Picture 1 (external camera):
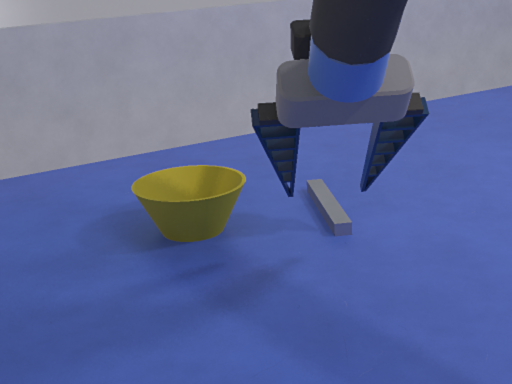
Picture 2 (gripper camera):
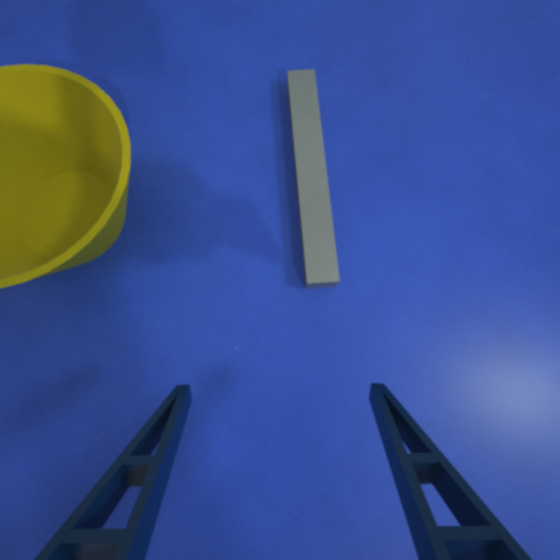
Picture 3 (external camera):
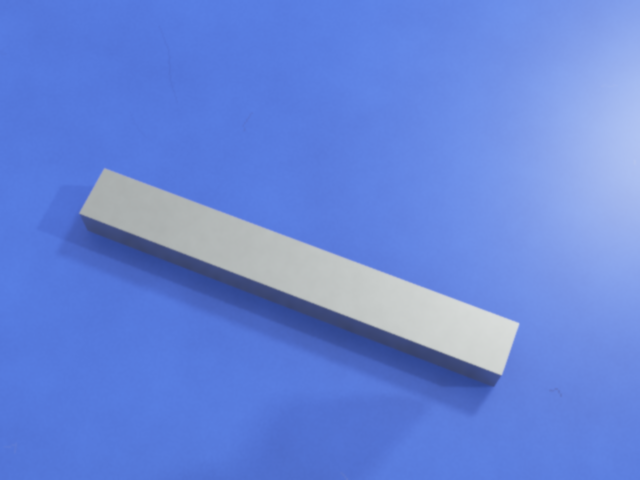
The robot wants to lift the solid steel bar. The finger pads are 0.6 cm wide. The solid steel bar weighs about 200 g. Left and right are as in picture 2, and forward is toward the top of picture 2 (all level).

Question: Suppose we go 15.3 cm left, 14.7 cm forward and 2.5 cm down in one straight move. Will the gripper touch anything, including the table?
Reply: Yes.
